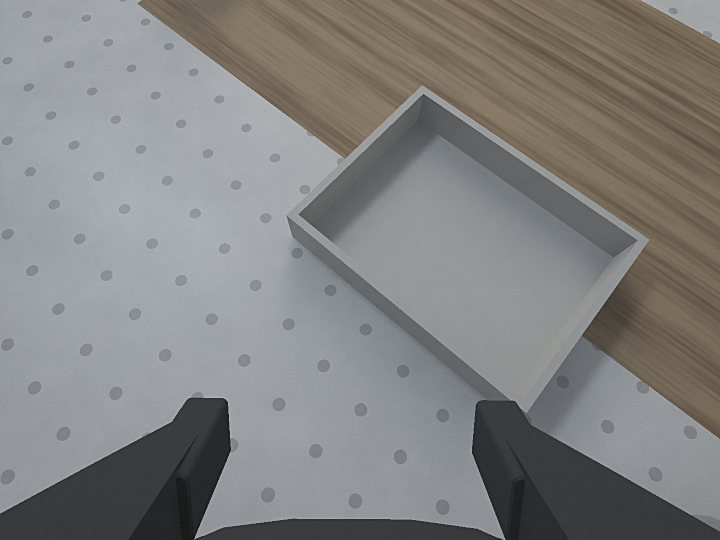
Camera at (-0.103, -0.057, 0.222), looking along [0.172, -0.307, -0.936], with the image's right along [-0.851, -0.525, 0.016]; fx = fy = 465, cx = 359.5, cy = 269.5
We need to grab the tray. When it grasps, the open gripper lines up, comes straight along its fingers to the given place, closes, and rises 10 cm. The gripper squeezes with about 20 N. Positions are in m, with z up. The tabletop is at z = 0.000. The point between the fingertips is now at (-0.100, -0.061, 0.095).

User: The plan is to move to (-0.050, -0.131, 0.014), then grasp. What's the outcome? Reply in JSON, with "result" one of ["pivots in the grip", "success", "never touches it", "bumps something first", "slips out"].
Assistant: {"result": "success"}

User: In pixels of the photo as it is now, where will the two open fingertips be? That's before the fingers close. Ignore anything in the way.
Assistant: (276, 244) and (405, 246)

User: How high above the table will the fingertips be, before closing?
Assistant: 0.014 m

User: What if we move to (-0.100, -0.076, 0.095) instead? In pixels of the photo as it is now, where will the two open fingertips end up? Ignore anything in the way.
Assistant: (265, 374) and (498, 376)

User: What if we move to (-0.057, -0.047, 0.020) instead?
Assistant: (170, 404) and (322, 405)

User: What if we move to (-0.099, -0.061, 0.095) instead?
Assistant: (225, 422) and (468, 424)

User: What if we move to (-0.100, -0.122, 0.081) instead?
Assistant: (355, 259) and (546, 261)
